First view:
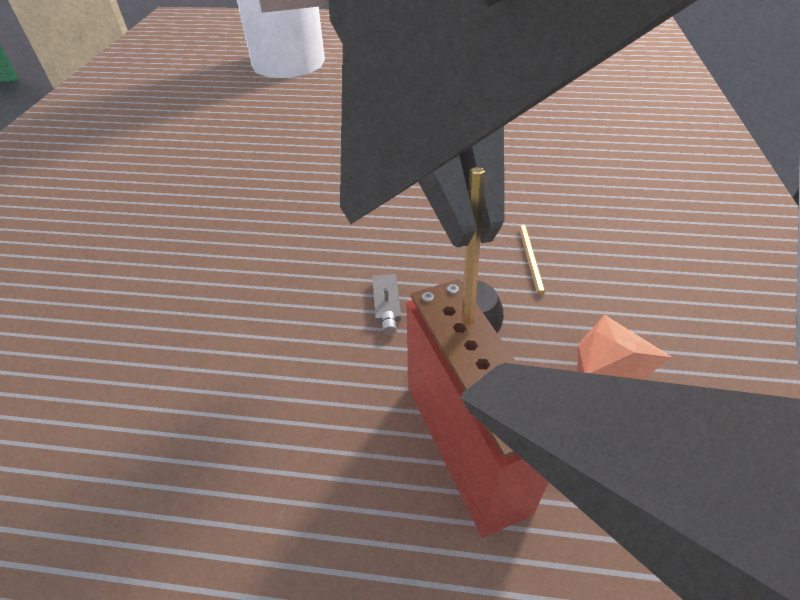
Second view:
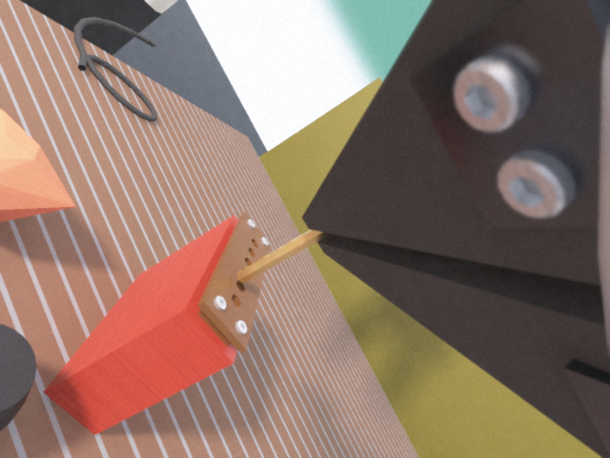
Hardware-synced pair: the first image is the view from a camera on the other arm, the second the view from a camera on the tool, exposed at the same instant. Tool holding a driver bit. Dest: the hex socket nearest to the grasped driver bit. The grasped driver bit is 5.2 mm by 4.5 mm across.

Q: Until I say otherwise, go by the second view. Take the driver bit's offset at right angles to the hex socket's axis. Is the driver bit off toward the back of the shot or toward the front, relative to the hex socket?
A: Toward the front
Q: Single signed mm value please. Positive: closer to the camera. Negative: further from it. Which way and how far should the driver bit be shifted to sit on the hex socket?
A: -0.9
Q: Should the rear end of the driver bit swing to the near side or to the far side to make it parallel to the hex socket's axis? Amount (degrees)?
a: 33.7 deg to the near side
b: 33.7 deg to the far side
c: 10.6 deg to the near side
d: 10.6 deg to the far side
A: d
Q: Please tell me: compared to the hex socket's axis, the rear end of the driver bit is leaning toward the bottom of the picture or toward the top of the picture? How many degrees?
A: Down, 0.3 deg
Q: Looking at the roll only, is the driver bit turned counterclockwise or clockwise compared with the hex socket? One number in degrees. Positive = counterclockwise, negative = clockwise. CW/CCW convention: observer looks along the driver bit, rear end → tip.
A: -8.9
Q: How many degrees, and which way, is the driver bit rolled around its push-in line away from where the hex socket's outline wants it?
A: 8.9° clockwise.
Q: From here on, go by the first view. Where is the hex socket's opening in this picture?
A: (459, 327)
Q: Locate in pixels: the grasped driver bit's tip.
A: (467, 322)
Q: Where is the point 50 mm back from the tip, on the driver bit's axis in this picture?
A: (475, 206)
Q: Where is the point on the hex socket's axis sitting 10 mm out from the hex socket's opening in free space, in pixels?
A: (461, 310)
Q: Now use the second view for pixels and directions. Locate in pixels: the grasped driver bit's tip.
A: (240, 277)
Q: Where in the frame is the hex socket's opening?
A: (240, 286)
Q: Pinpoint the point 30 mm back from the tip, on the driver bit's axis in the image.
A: (301, 242)
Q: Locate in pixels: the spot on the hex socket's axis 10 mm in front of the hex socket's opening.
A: (261, 274)
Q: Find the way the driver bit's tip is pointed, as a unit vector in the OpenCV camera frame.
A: [-0.79, 0.46, 0.41]
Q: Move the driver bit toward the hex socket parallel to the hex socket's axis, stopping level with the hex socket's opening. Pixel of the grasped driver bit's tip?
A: (236, 280)
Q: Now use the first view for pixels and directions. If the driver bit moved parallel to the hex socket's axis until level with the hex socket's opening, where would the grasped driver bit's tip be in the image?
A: (467, 325)
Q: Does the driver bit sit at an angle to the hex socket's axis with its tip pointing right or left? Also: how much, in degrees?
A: Right, 2.1 deg
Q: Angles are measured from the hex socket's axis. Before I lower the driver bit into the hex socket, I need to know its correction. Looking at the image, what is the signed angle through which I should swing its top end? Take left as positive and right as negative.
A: -2.1°
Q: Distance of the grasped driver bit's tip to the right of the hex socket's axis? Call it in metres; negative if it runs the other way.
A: +0.0029
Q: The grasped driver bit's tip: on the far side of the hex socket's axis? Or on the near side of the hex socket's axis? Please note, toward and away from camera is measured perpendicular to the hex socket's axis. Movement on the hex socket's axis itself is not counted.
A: Far side
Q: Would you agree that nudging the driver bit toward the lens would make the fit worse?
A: No
